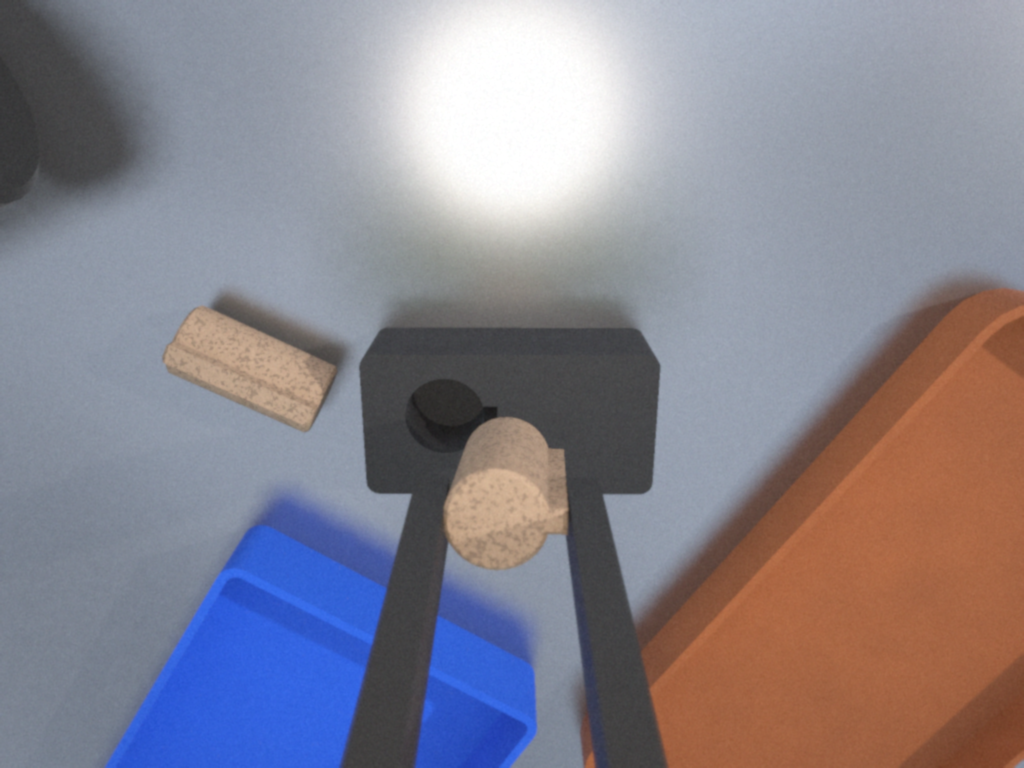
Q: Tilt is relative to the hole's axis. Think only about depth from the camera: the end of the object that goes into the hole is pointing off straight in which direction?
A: Away from the camera
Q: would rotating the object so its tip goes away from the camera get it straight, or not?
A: no
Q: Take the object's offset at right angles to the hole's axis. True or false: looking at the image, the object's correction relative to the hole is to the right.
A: False
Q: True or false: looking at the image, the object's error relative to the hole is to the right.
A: True
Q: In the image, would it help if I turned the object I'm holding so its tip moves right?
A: No
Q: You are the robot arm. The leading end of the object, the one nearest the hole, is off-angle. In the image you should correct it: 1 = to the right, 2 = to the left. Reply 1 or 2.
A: 2
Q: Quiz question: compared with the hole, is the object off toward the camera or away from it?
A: Away from it
